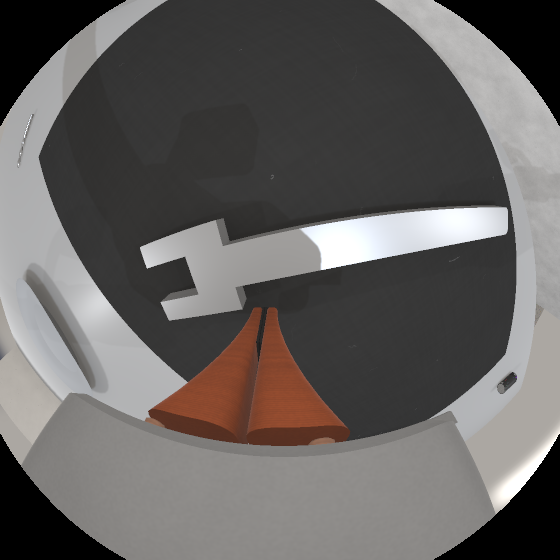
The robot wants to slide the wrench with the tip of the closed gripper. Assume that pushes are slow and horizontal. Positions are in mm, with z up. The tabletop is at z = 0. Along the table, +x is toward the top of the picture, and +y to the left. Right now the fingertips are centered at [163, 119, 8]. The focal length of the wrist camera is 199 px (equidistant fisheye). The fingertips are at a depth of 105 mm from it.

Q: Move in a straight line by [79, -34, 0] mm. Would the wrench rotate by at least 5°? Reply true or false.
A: true

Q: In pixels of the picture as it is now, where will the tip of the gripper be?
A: [337, 158]

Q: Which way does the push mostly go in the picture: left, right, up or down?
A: up

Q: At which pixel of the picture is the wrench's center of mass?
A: [361, 237]
